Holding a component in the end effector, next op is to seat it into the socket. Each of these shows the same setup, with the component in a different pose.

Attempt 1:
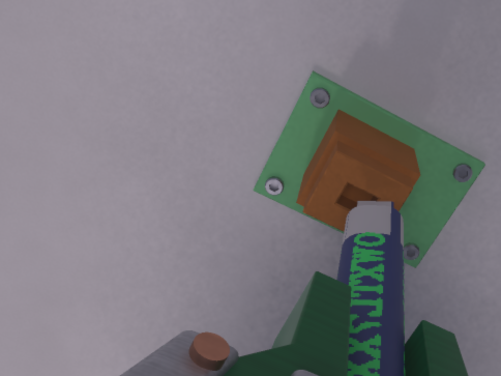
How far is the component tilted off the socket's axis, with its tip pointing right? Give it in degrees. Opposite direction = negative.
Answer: 3.1
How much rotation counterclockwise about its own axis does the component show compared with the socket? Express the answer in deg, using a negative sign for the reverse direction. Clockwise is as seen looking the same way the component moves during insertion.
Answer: 28.4
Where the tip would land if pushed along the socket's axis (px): (375, 198)

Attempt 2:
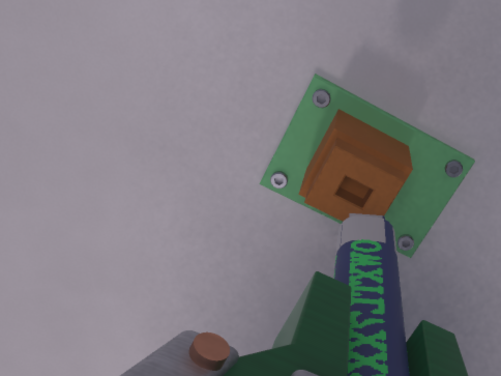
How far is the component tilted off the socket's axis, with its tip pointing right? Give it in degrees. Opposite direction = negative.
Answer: -0.9
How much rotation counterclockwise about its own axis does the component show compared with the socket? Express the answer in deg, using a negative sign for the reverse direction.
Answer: 23.7
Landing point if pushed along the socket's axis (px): (366, 191)

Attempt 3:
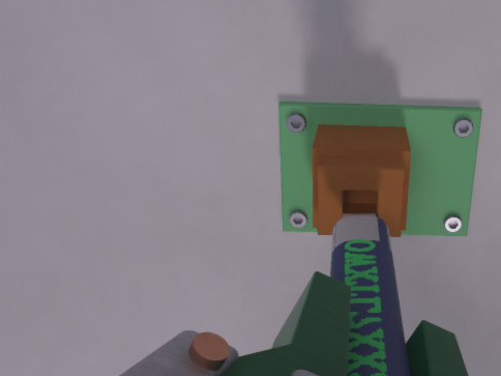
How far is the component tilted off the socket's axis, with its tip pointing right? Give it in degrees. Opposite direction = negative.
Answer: -1.6
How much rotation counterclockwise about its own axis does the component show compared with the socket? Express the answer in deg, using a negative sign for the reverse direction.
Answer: 1.4
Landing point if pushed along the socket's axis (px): (360, 213)

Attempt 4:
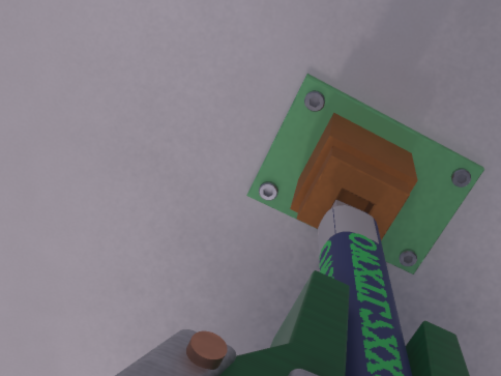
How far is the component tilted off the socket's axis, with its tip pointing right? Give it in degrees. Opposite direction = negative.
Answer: -5.7
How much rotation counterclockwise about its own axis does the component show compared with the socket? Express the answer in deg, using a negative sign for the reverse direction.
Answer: 0.0
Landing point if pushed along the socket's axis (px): (346, 209)

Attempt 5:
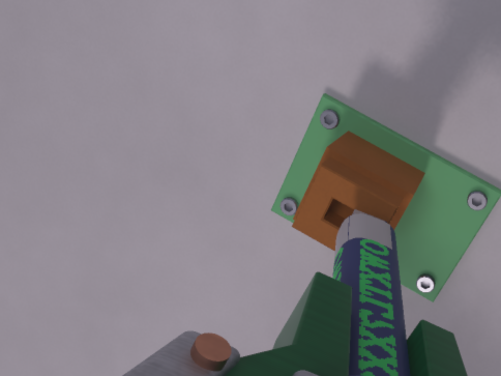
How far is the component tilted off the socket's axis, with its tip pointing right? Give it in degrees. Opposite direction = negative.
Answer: -13.8
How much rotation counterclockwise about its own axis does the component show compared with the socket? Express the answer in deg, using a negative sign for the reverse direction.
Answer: 2.1
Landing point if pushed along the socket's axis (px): (367, 222)

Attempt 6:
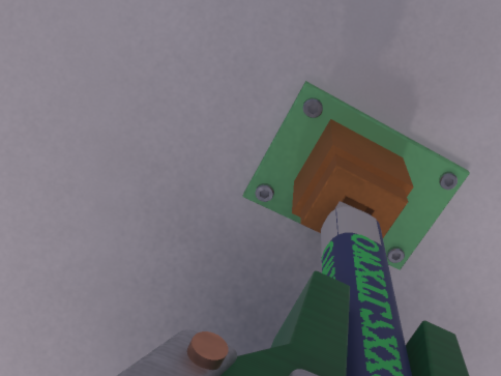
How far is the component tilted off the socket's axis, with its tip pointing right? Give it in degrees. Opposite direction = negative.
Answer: 0.0
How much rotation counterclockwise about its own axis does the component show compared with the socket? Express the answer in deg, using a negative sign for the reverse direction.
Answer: 2.3
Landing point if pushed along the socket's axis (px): (346, 198)

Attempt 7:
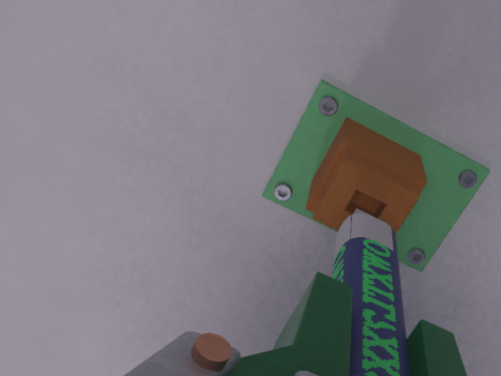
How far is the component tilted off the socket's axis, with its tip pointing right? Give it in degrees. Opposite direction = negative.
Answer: 0.0
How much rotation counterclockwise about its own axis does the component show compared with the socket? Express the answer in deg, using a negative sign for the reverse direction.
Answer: 0.0
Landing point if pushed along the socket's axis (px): (365, 207)
